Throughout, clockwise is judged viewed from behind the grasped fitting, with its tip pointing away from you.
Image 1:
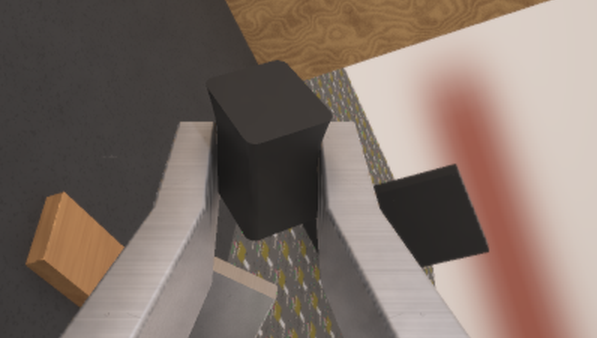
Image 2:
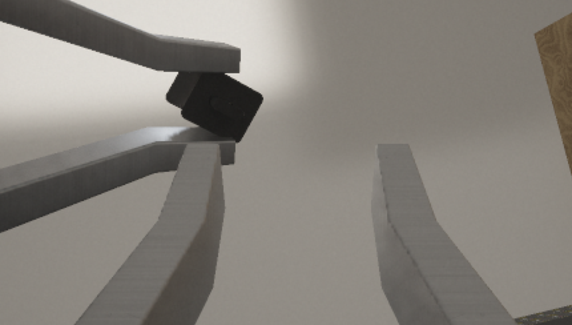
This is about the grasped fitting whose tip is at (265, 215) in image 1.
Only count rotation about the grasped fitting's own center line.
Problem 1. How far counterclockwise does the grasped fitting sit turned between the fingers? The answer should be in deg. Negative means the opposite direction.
27
